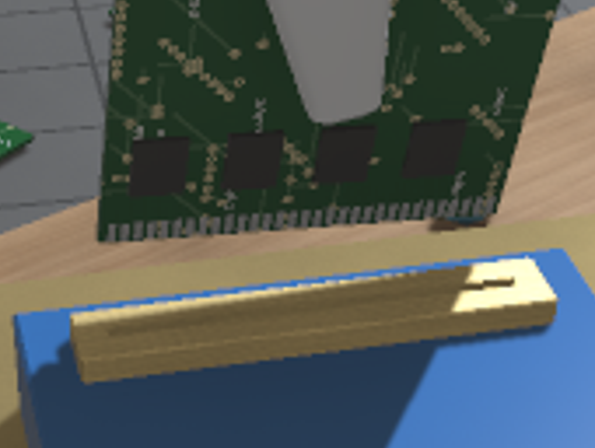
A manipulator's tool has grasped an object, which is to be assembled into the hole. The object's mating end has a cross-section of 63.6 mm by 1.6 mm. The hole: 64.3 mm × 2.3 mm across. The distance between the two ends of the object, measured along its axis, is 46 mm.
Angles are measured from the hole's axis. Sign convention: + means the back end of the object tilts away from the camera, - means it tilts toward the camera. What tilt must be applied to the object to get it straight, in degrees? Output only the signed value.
+10
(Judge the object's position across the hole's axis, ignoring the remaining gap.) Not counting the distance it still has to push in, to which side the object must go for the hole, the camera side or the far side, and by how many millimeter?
To the camera side, 9.0 mm.
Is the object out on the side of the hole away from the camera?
Yes
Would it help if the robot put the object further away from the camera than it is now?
No
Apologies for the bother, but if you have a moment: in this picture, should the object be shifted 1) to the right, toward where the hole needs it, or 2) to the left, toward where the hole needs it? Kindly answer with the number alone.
1
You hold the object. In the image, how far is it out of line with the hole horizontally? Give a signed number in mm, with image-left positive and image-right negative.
+2.8 mm
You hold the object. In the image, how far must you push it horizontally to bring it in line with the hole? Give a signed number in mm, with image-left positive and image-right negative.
-2.8 mm
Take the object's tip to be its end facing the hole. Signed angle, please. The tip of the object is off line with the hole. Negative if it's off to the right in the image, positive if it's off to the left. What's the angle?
6°
